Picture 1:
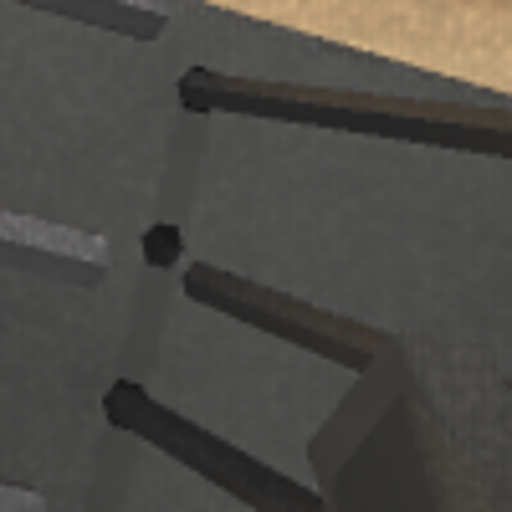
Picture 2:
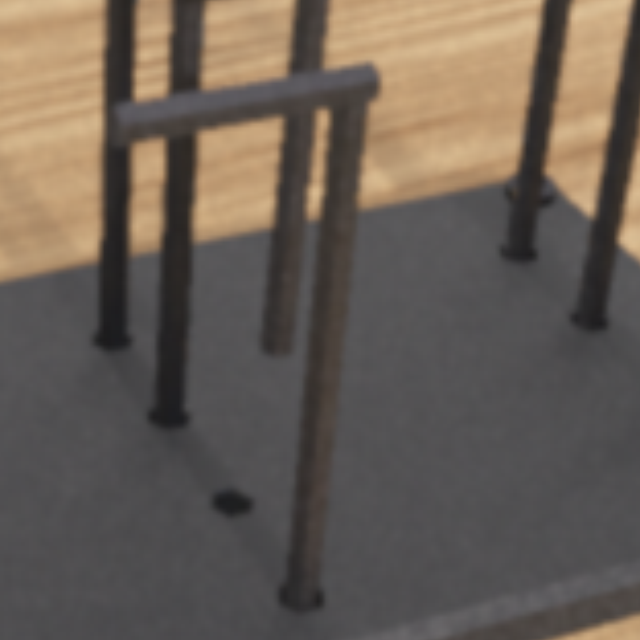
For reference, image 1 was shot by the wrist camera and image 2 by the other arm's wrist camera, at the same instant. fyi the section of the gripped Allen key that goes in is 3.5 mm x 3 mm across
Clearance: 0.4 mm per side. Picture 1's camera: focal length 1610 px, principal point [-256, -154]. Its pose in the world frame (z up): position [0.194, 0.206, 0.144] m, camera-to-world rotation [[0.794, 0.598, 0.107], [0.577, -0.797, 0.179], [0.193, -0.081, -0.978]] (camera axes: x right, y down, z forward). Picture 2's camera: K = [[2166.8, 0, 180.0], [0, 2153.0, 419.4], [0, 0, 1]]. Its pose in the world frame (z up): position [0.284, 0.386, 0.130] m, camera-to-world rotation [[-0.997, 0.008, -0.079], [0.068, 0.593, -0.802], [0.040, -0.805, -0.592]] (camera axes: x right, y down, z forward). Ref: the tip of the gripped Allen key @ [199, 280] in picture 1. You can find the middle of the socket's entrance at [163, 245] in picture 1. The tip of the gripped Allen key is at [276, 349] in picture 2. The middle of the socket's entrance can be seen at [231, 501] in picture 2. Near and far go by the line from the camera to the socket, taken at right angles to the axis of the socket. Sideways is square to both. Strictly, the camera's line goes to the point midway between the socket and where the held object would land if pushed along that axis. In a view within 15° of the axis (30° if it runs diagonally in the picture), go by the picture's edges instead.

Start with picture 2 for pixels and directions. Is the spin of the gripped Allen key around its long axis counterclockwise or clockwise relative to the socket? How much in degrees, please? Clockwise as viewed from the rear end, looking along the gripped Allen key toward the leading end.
Can't tell exactly from this view: probably between 6° clockwise and 26° counterclockwise. A closer look or another angle would help.
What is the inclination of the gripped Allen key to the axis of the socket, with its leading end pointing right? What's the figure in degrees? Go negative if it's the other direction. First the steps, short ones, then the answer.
Leading end at [276, 349]
30 mm back along its center line: [306, 54]
If it were straight, that would be at [299, 56]
The difference has a component of 6.9 px right
At about 11.89 px/mm, that's 6.9 / 11.89 = 0.6 mm
Its rear end leans asin(0.6 / 30) = 1° that way, so its leading end points left
Answer: -1
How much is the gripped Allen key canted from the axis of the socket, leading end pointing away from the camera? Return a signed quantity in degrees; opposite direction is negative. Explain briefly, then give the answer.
If it were straight, the gripped Allen key would be seen about 56° from end-on
It's seen about 57° from end-on
Its rear end leans 57 - 56 = 1° away from the camera, so its leading end points towards the camera
Answer: -1
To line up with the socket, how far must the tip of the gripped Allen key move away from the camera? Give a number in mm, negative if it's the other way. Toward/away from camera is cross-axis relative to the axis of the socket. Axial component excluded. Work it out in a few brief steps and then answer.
Picture 2: leading end at [276, 349], socket at [231, 501]
Picture 1: leading end at [199, 280], socket at [163, 245]
Let g be the gap along the axis, d the offset away from picture 2's camera, and s the offset to the right in picture 2
s ≈ 3.1 mm
In picture 2 it looks 14.4 mm out along the axis: 0.78 g + 0.62 d - 0.01 s = 14.4
In picture 1 it looks 1.7 mm across the axis (down is positive): 0.91 d - 0.41 s = 1.7
Solving: g = 15.9 mm, d = 3.3 mm
Answer: -3.3
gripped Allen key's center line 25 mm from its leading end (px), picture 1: [364, 348]
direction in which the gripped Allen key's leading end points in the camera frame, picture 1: [-0.17, 0.08, 0.98]
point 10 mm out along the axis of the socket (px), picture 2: [237, 418]
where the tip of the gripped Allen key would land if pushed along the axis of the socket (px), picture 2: [265, 483]
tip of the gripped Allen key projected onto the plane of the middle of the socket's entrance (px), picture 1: [118, 249]
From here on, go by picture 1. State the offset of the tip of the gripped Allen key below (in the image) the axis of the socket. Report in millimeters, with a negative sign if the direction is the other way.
1.8
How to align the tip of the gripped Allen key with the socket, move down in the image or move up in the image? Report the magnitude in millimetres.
up, 1.8 mm
